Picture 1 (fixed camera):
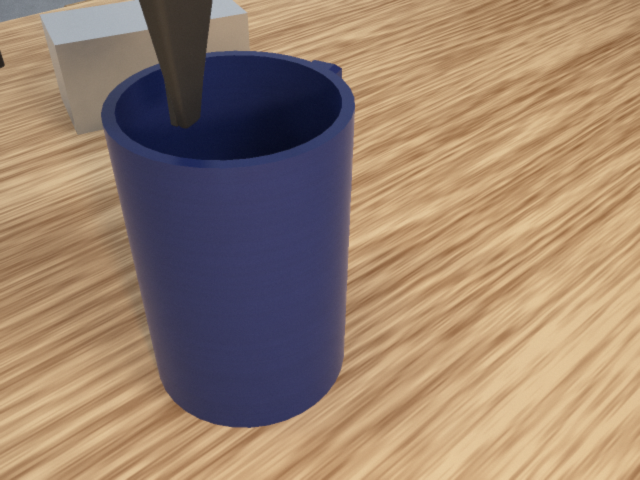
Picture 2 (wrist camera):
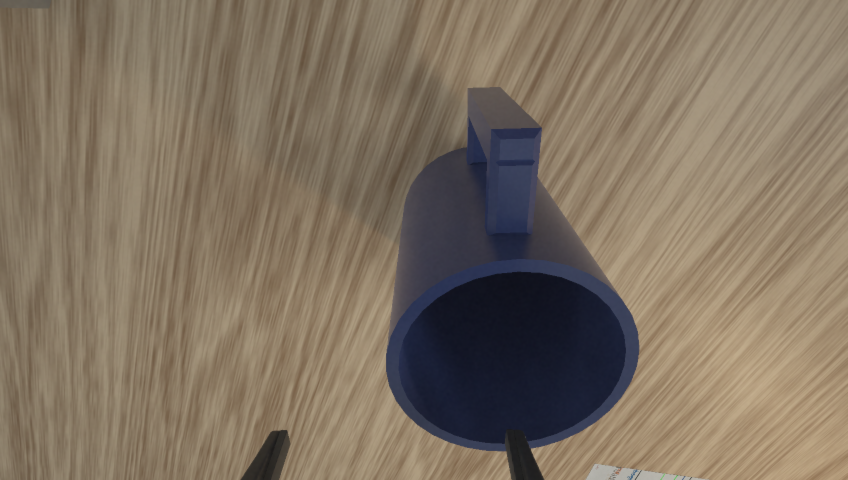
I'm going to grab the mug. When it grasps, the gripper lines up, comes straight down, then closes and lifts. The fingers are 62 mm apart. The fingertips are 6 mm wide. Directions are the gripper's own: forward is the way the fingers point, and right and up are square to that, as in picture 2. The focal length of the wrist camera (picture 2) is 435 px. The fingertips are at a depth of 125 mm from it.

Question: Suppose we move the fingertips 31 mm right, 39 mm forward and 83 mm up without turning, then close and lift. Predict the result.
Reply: It's held firmly, and lifts cleanly.

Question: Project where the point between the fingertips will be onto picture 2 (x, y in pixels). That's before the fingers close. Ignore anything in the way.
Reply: (502, 112)

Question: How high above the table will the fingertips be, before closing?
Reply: 65 mm

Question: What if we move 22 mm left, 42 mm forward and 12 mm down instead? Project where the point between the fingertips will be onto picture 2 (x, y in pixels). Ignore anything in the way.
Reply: (348, 364)

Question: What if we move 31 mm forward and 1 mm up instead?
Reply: (402, 357)

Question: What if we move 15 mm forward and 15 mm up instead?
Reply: (398, 359)
